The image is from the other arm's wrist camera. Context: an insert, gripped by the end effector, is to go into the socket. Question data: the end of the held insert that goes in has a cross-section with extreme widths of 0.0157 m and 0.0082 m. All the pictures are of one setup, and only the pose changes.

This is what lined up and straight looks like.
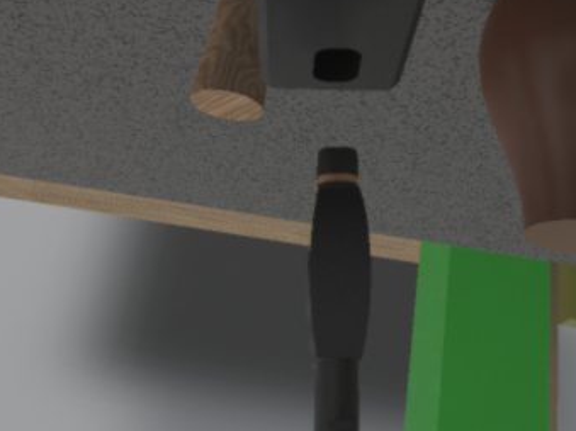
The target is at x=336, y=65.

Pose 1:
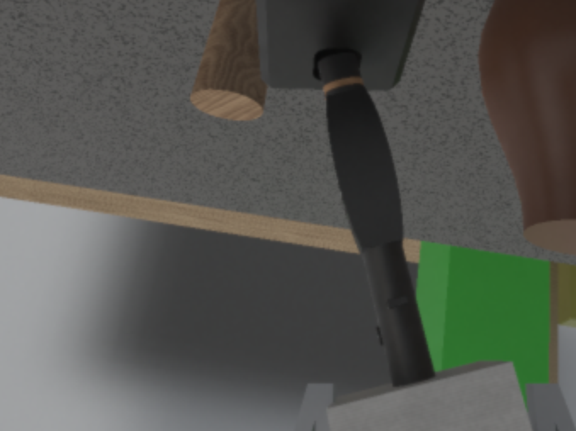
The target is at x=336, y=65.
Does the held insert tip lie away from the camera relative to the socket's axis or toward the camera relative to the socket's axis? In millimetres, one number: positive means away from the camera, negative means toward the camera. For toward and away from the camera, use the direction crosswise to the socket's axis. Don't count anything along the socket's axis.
-4.9
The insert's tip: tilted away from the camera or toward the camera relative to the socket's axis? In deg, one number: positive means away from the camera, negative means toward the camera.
-5

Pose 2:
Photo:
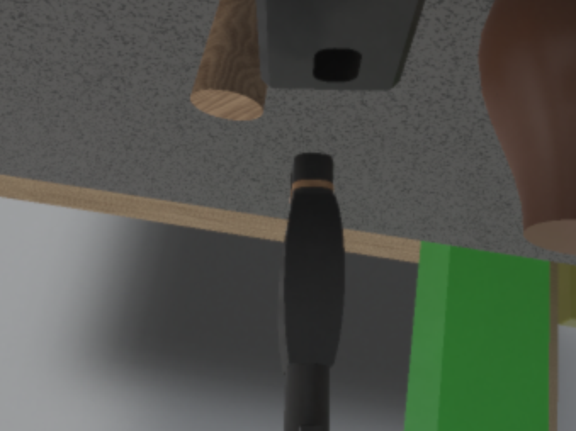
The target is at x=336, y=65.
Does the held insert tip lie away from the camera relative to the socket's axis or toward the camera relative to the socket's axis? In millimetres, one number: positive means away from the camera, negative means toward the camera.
1.4
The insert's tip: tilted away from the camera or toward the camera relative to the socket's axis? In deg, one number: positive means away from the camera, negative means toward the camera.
2

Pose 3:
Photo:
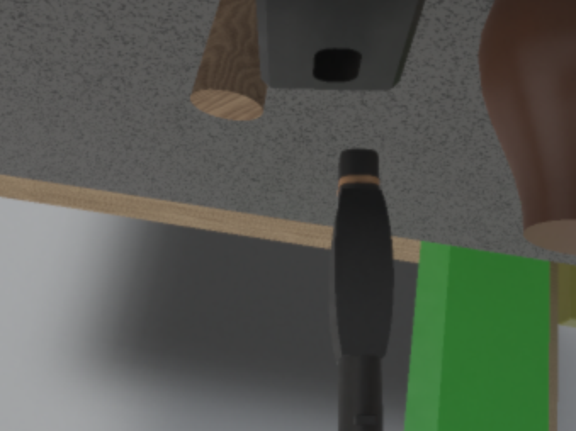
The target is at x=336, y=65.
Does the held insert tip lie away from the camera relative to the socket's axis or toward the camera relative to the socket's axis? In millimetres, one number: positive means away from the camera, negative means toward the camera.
3.9
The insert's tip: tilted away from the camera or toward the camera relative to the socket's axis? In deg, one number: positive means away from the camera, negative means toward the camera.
0

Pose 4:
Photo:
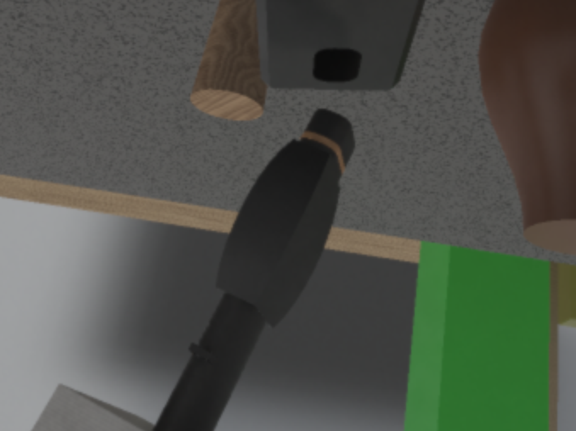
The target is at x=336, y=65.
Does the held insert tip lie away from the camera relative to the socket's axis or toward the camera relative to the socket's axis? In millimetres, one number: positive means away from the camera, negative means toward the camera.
-5.1
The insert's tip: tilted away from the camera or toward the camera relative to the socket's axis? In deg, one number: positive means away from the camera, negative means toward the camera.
2

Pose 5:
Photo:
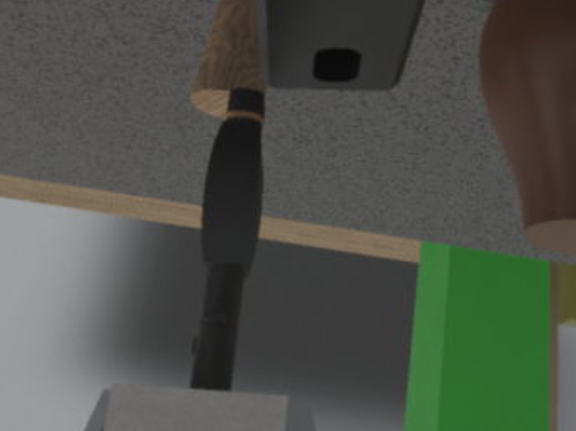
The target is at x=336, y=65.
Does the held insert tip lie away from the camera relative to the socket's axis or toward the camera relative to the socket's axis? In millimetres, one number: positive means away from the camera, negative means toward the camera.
15.9
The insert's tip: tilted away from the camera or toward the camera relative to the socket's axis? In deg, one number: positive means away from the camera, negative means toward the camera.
0

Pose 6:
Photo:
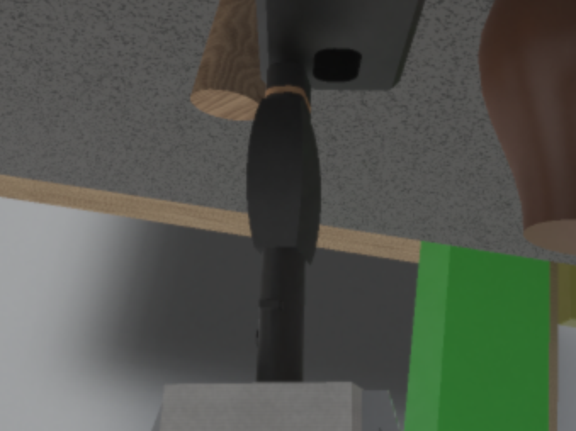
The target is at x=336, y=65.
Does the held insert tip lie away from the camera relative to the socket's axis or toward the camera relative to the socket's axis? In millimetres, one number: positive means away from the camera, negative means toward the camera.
1.7
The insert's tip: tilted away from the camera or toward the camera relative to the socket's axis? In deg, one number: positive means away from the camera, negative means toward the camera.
0

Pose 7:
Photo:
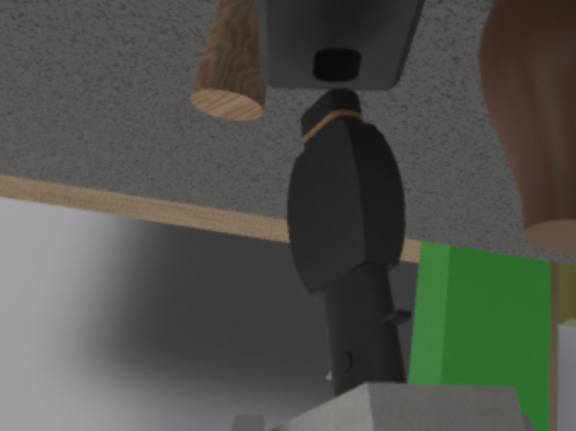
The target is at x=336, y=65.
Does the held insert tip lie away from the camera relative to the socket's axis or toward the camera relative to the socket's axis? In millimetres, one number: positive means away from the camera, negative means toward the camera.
4.3
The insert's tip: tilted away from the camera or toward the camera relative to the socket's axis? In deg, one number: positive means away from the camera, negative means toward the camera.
9
